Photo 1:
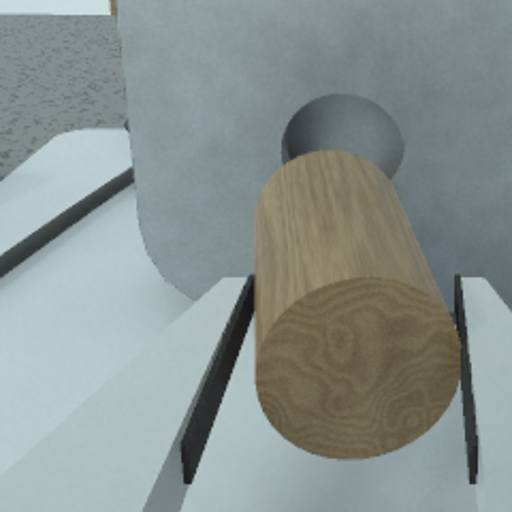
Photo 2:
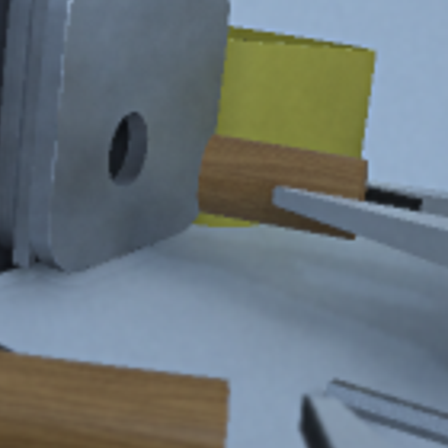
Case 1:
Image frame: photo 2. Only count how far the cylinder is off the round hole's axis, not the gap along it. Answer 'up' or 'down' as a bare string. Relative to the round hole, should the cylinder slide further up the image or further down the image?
up

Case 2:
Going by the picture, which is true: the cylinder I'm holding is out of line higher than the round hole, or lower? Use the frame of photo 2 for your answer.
lower

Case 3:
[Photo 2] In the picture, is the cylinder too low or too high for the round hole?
It's too low in the picture.

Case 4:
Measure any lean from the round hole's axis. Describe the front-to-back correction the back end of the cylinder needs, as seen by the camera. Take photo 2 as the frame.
Leaning toward the camera

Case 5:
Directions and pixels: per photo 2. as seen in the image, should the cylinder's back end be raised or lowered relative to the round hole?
it should be lowered.

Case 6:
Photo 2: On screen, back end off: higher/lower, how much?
Higher, 2°

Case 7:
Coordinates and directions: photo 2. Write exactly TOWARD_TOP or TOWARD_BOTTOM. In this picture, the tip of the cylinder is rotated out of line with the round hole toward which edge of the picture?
TOWARD_BOTTOM
